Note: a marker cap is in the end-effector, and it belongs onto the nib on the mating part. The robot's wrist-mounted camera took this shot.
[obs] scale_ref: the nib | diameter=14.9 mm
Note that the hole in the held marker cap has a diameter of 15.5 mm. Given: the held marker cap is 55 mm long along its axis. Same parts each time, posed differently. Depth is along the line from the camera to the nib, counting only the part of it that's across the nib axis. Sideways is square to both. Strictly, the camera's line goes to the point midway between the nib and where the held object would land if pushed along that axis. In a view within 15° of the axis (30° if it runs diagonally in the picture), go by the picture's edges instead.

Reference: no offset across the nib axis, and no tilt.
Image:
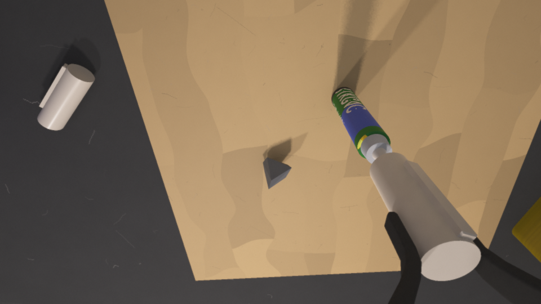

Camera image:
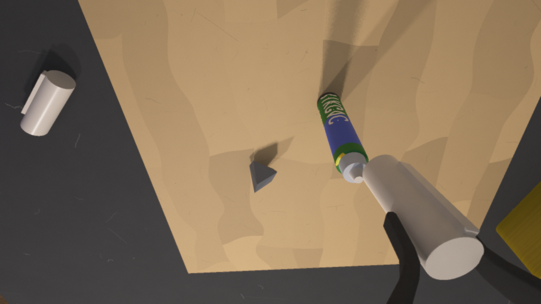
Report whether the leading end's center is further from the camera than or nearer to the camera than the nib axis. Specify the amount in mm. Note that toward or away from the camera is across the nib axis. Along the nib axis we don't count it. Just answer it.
3.4 mm nearer

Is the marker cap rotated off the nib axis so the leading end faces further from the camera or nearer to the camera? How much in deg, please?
3 degrees further

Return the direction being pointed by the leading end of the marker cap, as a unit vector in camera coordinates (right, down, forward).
[-0.08, -0.45, 0.89]

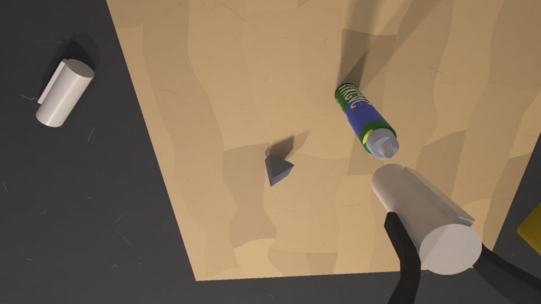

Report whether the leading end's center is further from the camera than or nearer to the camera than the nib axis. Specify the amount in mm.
8.9 mm further

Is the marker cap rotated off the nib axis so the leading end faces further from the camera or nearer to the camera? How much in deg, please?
11 degrees further

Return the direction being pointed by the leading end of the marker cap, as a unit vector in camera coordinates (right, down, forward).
[0.06, -0.30, 0.95]

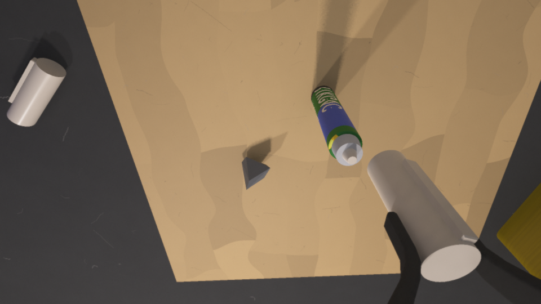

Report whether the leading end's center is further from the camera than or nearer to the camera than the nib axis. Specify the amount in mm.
9.2 mm further

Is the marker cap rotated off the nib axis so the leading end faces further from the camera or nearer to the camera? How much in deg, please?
4 degrees nearer

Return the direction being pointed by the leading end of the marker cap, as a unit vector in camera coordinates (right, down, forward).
[-0.03, -0.53, 0.85]

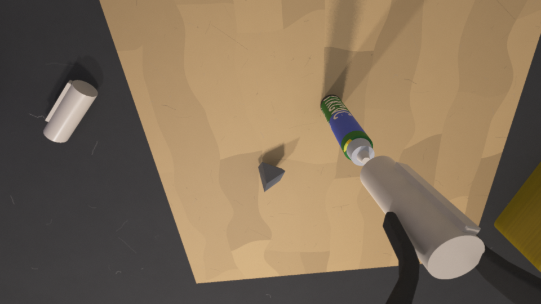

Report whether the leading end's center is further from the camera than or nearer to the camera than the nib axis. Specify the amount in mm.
7.0 mm nearer

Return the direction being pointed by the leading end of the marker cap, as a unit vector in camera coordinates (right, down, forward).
[-0.11, -0.43, 0.90]

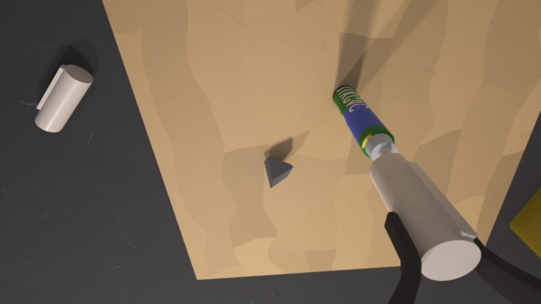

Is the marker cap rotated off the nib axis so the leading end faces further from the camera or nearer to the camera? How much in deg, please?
2 degrees further

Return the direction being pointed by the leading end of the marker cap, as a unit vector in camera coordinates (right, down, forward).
[0.01, -0.48, 0.88]

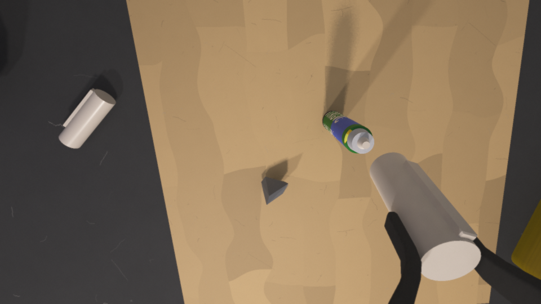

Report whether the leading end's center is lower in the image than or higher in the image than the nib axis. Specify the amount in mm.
4.2 mm lower

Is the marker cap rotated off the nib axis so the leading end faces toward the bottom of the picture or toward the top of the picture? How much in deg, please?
14 degrees up

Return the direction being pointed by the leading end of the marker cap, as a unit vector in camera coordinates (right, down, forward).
[0.01, -0.49, 0.87]

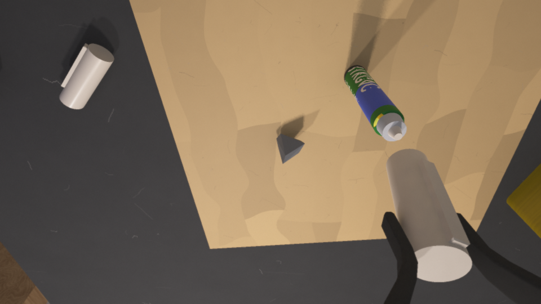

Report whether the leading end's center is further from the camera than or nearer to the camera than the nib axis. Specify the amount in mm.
4.6 mm nearer

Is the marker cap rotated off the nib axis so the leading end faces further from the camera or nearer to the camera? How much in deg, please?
8 degrees further

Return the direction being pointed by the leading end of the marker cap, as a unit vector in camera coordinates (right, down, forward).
[0.20, -0.55, 0.81]
